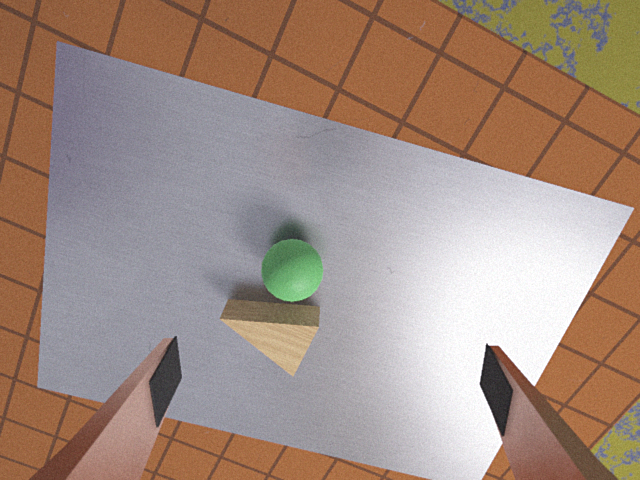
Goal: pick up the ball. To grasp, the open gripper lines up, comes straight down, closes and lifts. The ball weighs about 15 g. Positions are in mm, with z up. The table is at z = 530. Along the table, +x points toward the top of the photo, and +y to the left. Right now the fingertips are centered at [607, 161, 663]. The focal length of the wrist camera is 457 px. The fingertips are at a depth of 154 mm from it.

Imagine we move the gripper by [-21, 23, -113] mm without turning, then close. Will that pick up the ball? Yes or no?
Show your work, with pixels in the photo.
Open fingertips: [205, 270] and [379, 273]
Their height above the table: 20 mm
Way in: clear.
The fingers overlap it by 16 mm from their tips.
Width at the pads: 35 mm
Once gripped, the pads press on it about 10° from head-on.
Weight: about 15 g
Center of mass: [292, 270], 0 mm horizontally from the middle of where it's gripped
The pads can hold that.
Answer: Yes

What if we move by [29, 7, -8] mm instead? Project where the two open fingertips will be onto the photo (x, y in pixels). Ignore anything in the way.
[155, 270] and [463, 275]

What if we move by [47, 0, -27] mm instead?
[189, 202] and [475, 206]
